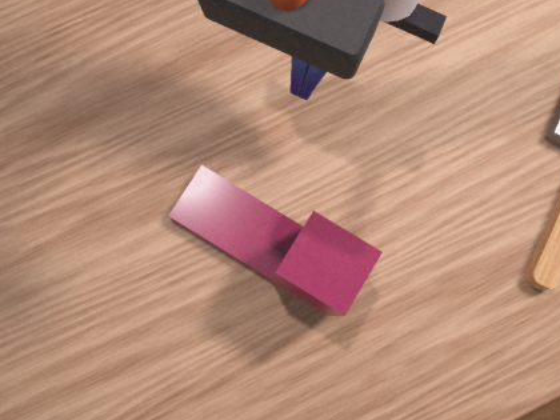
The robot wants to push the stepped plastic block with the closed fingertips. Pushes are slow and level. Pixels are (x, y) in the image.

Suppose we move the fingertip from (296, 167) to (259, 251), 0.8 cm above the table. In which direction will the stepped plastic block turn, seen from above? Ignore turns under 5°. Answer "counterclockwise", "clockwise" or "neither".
counterclockwise

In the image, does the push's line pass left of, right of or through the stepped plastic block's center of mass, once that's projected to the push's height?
Left of it

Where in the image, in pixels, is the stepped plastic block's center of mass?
(302, 257)

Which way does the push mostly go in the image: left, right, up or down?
down
